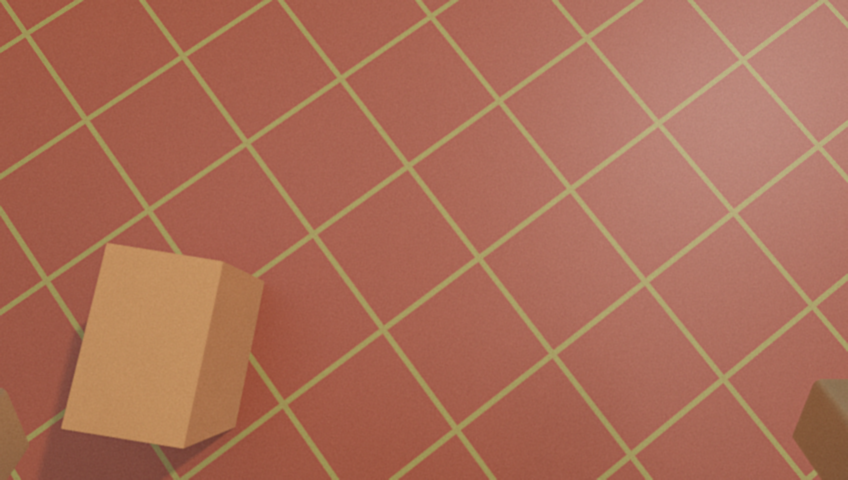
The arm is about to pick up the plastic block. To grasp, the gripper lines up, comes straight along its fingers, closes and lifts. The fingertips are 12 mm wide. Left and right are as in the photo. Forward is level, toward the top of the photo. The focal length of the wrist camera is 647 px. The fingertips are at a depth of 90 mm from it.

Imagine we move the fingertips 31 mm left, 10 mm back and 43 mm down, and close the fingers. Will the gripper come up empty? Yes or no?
Yes
